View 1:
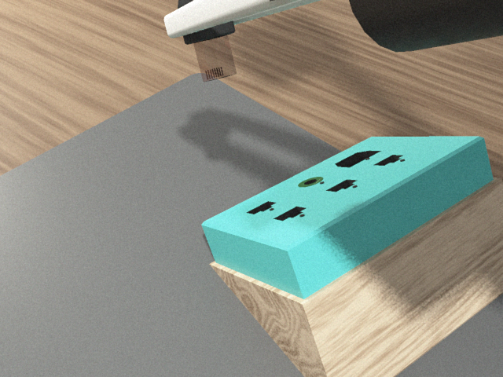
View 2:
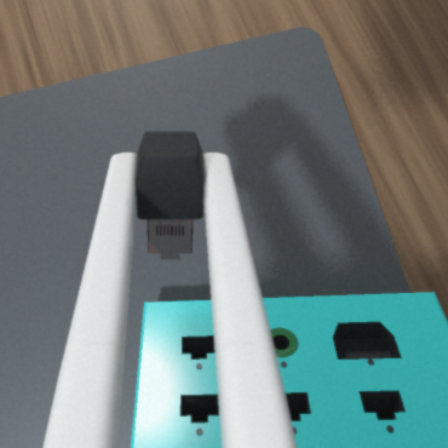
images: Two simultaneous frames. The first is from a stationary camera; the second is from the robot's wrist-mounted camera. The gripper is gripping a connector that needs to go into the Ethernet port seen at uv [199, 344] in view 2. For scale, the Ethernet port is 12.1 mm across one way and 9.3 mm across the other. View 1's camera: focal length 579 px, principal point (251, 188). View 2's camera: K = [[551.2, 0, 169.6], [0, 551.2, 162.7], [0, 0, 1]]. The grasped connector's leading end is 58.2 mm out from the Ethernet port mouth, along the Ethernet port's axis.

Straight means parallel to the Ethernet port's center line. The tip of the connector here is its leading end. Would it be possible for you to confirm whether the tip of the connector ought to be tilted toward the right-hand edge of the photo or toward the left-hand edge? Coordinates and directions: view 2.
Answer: It ought to be tilted toward the right-hand edge.

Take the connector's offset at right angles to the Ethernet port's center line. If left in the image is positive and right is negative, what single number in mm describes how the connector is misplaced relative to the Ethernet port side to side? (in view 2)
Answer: +5.0 mm

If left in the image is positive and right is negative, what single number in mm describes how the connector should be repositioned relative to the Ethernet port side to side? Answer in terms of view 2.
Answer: -5.0 mm

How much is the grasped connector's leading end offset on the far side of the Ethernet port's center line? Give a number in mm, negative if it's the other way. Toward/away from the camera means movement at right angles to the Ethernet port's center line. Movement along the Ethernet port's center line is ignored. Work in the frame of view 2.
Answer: -9.8

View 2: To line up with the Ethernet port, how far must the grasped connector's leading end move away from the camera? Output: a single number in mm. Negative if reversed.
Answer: 9.8
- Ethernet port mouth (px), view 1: (261, 207)
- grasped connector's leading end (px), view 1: (220, 78)
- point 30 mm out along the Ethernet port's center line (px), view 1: (238, 142)
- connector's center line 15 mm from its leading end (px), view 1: (210, 38)
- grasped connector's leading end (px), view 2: (170, 245)
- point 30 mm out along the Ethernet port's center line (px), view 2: (192, 285)
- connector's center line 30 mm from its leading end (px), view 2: (170, 154)
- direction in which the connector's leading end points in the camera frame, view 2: [0.00, 0.80, 0.60]
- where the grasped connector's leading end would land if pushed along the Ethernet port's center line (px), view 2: (187, 371)
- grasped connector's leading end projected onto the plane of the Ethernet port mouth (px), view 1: (266, 214)

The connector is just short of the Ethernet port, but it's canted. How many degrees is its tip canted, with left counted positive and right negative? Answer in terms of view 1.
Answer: +5°

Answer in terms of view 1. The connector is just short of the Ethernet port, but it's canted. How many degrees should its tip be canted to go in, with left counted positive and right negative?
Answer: -5°

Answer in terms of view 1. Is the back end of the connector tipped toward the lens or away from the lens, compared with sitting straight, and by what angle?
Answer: Away from the lens, 2°
